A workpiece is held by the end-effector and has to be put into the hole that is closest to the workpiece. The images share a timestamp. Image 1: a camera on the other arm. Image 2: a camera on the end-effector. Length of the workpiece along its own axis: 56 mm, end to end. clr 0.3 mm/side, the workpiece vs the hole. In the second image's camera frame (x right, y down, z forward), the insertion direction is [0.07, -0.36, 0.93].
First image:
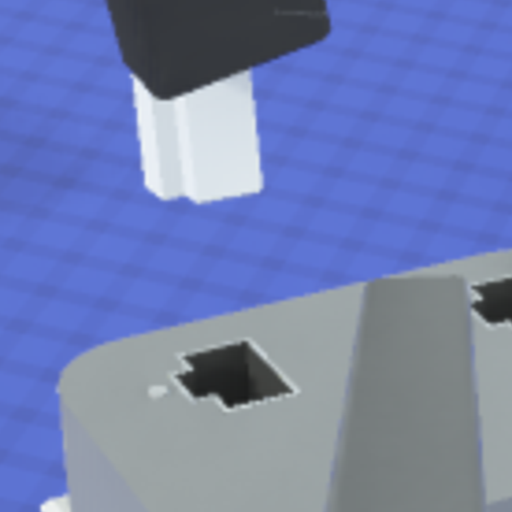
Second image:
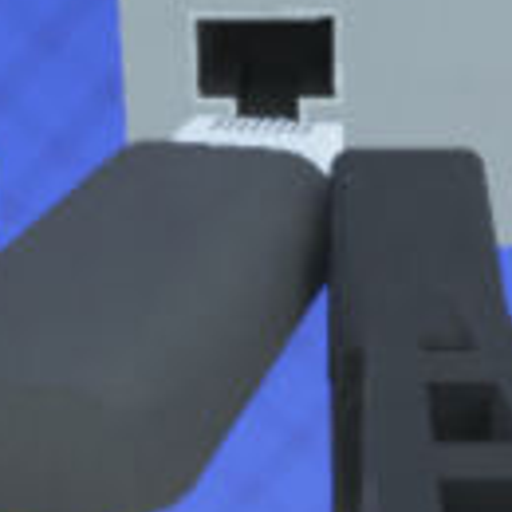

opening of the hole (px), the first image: x=237, y=374
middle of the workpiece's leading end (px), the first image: x=208, y=184
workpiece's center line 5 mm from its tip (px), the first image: x=203, y=134
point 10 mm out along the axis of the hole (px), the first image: x=232, y=286
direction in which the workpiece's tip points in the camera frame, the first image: [0.07, 0.93, 0.37]
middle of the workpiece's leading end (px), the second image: x=269, y=160
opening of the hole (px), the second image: x=265, y=57
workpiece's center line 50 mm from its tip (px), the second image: x=48, y=411
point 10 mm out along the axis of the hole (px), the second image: x=255, y=86
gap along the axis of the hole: 22.6 mm
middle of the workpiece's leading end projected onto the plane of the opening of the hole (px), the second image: x=290, y=87
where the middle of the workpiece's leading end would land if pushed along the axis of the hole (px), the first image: x=221, y=389

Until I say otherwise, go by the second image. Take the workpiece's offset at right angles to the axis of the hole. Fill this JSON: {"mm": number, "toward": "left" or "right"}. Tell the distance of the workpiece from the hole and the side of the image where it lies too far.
{"mm": 2.2, "toward": "right"}

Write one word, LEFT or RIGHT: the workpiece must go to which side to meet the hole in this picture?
LEFT

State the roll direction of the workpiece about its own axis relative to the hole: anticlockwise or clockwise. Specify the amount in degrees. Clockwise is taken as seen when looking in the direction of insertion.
clockwise, 2°

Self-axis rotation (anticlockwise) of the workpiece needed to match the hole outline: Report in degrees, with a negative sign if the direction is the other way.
2

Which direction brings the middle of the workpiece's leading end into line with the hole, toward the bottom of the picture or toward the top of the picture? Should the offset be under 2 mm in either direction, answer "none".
up
